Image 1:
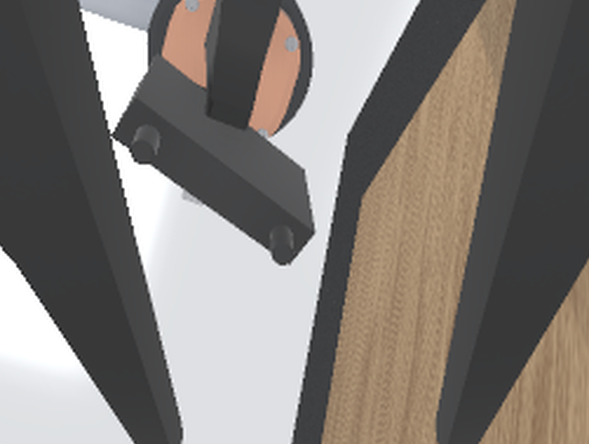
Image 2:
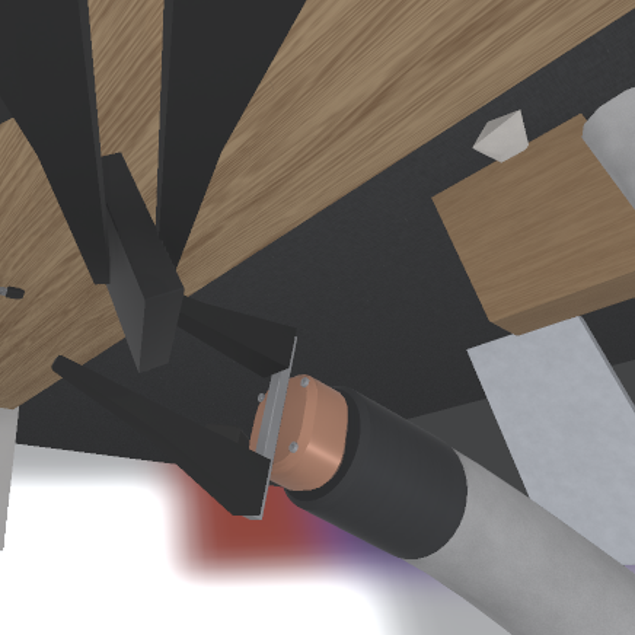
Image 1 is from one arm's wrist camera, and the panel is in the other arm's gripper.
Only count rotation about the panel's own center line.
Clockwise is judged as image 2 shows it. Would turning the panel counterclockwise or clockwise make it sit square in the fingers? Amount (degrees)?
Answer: clockwise, 18°
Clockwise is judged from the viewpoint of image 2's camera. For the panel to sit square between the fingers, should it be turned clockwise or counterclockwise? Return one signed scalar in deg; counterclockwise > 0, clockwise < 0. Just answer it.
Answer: -18
